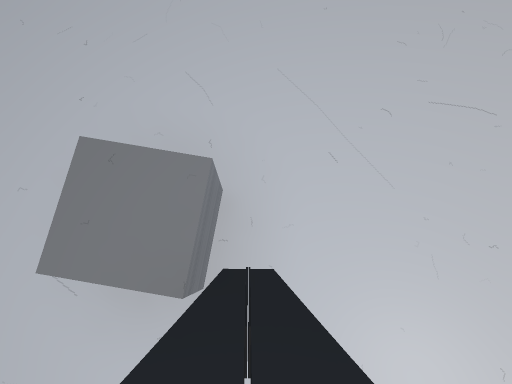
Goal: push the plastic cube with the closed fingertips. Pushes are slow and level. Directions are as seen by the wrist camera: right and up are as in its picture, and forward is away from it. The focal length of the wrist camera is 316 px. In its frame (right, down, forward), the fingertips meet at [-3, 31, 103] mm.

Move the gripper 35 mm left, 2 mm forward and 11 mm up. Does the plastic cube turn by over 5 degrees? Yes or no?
Yes

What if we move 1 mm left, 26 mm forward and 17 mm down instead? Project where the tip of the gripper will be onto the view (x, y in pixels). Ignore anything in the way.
[247, 309]

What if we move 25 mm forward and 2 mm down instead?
[249, 273]

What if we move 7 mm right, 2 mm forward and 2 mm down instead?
[270, 292]

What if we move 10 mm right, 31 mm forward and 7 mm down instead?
[274, 282]

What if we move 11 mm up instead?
[248, 255]
